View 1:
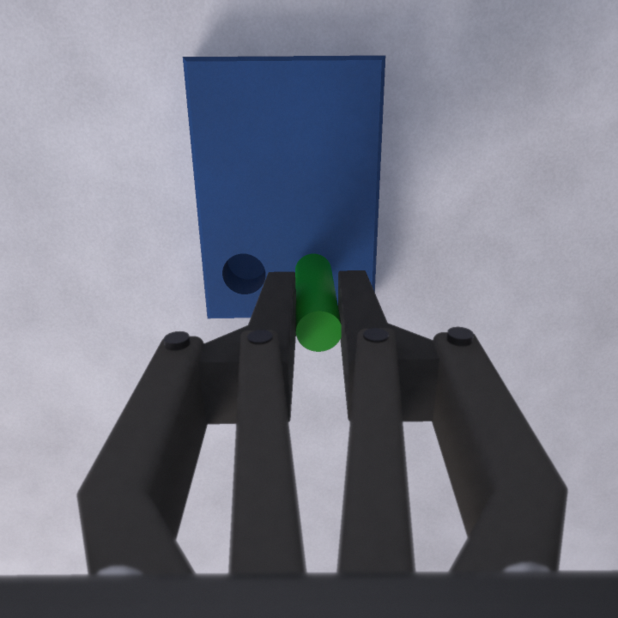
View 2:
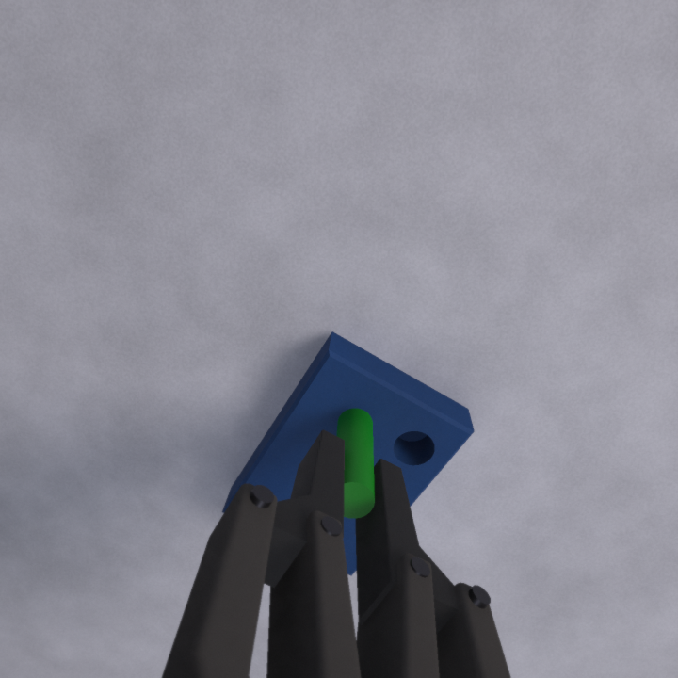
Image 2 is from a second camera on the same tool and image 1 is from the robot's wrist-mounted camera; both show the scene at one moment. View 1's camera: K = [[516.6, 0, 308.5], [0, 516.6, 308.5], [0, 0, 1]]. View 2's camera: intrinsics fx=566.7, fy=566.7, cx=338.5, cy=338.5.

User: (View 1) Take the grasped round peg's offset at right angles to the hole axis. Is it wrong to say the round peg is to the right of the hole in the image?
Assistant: No

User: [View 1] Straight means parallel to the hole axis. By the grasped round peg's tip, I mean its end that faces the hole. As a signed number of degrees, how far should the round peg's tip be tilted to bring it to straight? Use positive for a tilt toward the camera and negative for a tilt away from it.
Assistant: -3°

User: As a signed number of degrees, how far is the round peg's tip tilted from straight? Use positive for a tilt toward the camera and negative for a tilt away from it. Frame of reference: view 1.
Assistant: +3°

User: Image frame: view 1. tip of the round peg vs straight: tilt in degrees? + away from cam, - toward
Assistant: -3°

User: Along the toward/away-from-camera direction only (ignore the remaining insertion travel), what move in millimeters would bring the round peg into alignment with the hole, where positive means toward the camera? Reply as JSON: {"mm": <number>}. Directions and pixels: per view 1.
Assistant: {"mm": -3.6}

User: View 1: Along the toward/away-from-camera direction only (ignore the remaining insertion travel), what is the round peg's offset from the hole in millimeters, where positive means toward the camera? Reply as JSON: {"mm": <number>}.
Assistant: {"mm": 3.6}

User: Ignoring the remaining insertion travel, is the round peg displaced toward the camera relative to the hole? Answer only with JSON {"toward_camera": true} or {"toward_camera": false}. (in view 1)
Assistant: {"toward_camera": true}
